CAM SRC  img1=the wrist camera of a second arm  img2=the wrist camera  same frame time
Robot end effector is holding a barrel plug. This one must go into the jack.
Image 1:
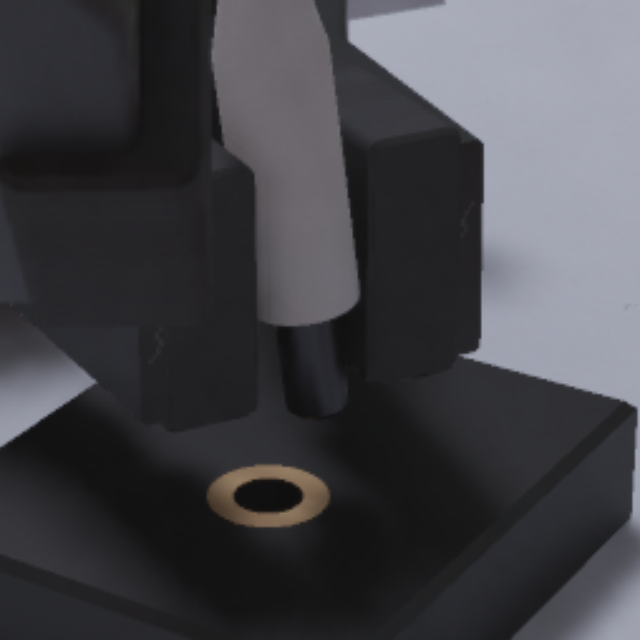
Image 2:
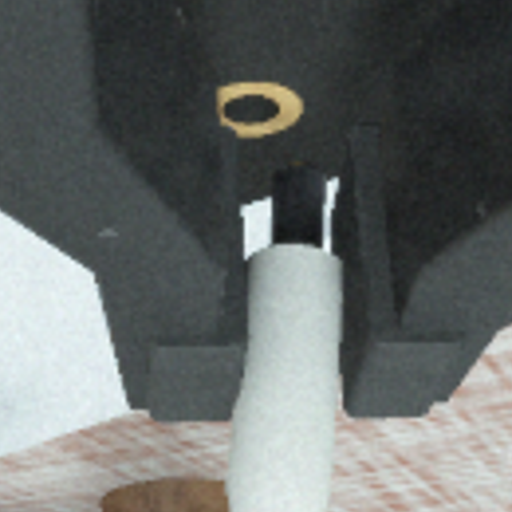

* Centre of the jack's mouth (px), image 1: x=268, y=496
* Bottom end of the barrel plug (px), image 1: x=318, y=409
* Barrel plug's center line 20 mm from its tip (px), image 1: x=290, y=204
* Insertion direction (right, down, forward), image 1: [0.01, 0.92, 0.39]
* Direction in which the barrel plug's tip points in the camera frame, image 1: [0.13, 0.90, 0.42]
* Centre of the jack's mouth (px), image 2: x=251, y=109
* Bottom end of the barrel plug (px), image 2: x=300, y=172
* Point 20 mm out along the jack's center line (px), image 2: x=260, y=282
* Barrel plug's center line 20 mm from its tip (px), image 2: x=289, y=350
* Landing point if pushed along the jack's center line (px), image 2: x=296, y=110
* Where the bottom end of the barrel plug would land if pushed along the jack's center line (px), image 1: x=317, y=484
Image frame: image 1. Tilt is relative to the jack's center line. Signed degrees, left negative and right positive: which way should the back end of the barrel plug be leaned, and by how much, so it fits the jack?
+7°
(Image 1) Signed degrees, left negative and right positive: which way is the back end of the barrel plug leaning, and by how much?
-7°
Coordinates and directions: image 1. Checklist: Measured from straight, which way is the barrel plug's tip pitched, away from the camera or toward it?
The tip is pitched 2° away from the camera.
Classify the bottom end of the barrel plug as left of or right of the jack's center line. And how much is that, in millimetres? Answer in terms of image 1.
Right, 4 mm
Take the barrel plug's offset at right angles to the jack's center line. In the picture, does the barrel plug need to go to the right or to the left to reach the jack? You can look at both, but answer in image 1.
It needs to go to the left.
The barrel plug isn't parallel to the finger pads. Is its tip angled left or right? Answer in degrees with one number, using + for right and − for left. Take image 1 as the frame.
7
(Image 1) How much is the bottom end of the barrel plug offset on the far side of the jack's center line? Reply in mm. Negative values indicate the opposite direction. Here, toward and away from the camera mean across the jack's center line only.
2
